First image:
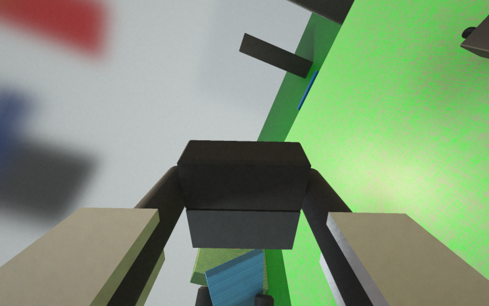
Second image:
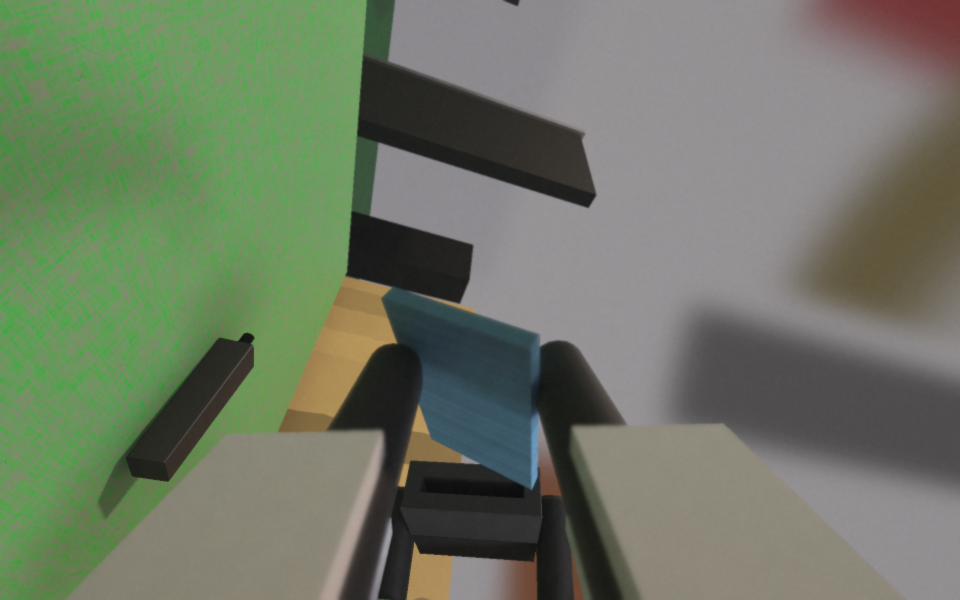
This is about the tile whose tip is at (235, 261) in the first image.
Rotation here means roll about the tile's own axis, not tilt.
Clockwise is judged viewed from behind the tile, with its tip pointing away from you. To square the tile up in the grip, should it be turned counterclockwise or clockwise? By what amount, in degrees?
counterclockwise, 30 deg
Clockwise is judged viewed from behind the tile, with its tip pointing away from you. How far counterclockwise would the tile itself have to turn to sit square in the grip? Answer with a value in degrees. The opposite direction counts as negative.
30
